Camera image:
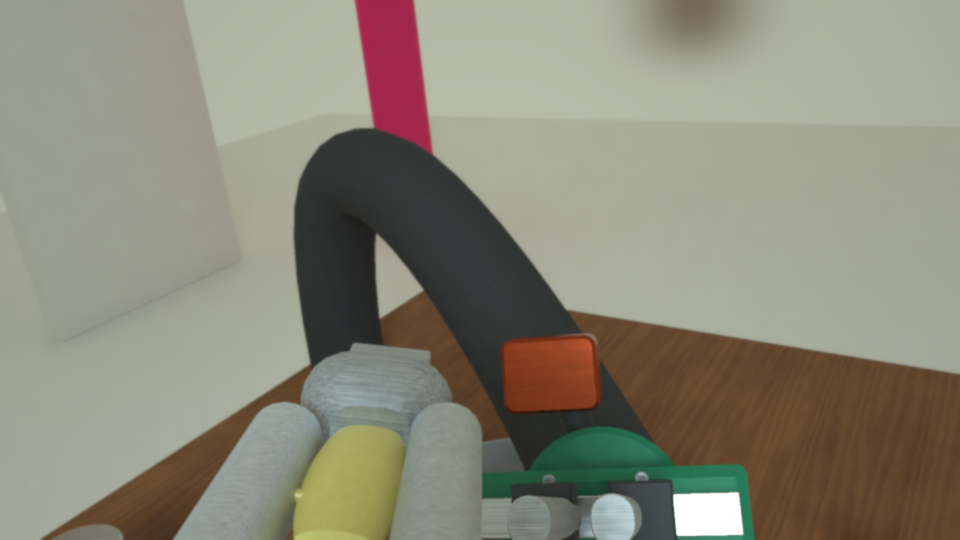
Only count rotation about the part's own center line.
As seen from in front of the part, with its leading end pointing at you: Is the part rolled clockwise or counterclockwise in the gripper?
Counterclockwise
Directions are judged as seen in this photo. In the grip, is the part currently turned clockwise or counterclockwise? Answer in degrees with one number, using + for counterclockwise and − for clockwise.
-6
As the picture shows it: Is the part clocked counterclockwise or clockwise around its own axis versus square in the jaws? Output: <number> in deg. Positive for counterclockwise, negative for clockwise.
-6
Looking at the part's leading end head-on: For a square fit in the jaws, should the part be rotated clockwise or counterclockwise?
Clockwise
